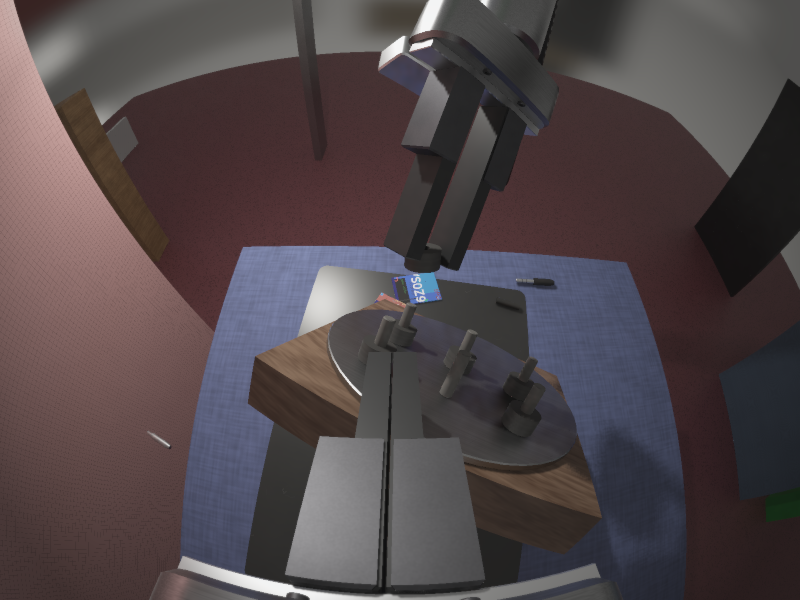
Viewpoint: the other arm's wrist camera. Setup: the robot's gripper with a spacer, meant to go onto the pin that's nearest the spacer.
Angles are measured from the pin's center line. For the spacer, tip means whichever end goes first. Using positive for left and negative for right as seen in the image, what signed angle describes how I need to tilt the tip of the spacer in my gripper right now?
17°
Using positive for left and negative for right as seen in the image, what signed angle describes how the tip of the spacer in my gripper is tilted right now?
-17°
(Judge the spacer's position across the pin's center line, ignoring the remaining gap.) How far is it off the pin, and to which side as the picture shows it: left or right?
7 mm to the right
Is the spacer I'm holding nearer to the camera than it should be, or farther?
It's farther than it should be.
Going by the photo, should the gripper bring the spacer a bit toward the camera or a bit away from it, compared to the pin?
A bit toward the camera, 12 mm.
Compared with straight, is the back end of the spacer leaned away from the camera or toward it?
Toward the camera
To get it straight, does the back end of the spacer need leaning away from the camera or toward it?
Away from the camera
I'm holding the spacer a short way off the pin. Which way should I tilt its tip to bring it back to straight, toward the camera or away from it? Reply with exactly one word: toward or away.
toward
